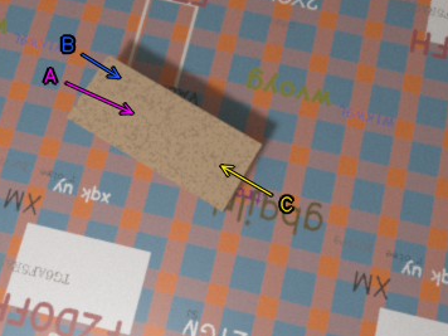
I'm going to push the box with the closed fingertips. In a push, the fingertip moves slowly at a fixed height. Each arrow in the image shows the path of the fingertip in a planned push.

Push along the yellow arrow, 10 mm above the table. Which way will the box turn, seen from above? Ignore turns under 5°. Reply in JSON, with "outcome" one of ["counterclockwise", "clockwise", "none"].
{"outcome": "none"}
